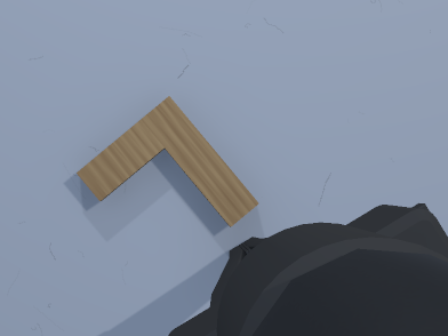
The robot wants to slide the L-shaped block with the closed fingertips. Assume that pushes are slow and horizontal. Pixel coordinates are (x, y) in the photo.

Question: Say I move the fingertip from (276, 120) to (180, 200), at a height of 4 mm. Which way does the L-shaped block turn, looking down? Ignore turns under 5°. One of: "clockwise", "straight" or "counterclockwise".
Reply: clockwise
